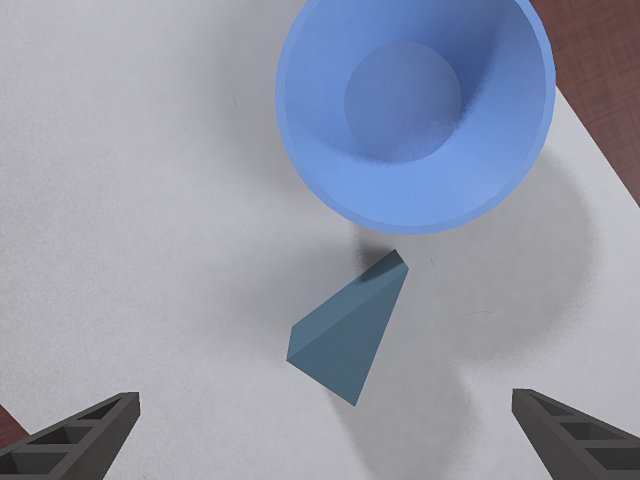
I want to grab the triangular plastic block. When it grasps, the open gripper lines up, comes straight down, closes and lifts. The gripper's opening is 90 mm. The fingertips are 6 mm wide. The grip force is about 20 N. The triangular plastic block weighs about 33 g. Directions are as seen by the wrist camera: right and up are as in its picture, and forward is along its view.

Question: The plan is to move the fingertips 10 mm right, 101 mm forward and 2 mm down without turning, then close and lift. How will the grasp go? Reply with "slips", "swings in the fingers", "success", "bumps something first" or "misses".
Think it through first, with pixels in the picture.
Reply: Open fingertips: (243, 334) and (450, 332)
Their height above the table: 13 mm
Way in: clear.
The fingers overlap it by 26 mm from their tips.
Width at the pads: 35 mm
Once gripped, the pads press on it about 10° from head-on.
Weight: about 33 g
Center of mass: (347, 329), 10 mm horizontally from the middle of where it's gripped
The pads can hold that.
Answer: success

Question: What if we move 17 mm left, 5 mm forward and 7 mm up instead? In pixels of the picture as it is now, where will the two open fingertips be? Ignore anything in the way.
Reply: (80, 368) and (438, 365)
